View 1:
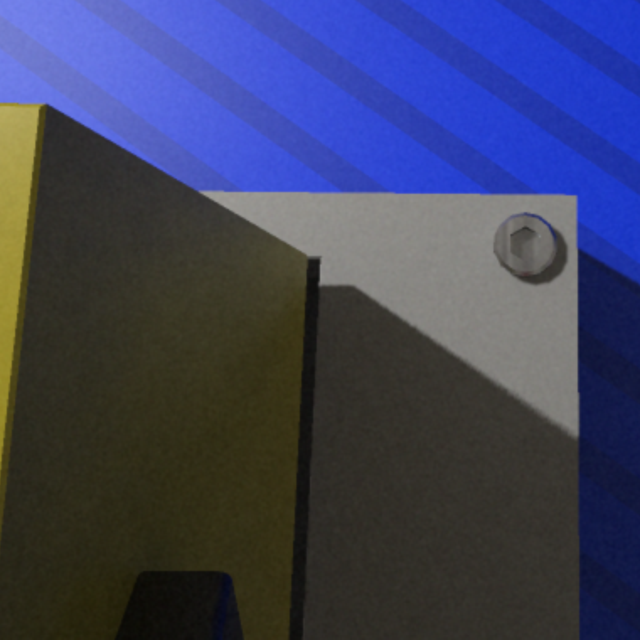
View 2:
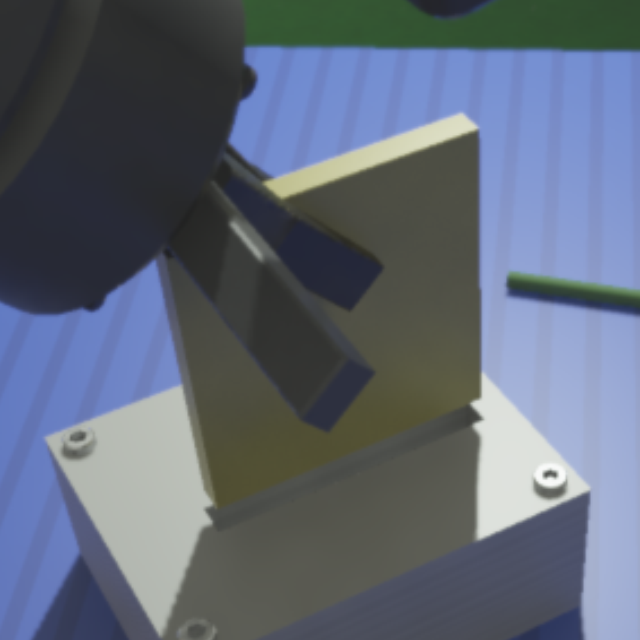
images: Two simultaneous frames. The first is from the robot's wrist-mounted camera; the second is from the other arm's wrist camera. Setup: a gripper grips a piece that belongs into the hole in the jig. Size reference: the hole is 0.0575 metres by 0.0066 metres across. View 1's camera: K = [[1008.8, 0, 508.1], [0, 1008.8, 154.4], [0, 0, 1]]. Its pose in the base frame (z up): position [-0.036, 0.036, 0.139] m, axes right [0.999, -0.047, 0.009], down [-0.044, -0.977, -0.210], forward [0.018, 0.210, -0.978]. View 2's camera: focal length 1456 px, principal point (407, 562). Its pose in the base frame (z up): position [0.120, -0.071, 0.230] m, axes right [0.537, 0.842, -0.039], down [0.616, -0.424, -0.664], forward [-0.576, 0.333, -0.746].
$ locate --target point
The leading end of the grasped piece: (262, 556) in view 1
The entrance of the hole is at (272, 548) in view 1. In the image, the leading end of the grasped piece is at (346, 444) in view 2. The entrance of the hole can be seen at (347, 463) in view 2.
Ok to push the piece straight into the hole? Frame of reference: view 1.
Yes. It's lined up and straight, so guide it straight in.
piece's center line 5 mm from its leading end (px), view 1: (249, 566)
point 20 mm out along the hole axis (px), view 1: (217, 591)
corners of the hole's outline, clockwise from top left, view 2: (204, 508), (466, 400), (484, 419), (218, 530)
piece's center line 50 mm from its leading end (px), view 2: (323, 223)
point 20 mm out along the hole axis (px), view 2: (339, 384)
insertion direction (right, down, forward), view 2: [0.04, 0.66, 0.75]
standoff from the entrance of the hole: 5 mm
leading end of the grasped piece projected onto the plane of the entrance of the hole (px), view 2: (348, 463)
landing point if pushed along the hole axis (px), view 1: (274, 547)
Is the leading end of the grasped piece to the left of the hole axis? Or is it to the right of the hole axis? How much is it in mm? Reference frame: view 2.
0 mm
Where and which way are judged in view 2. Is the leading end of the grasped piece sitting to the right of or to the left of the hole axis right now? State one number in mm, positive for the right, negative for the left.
0
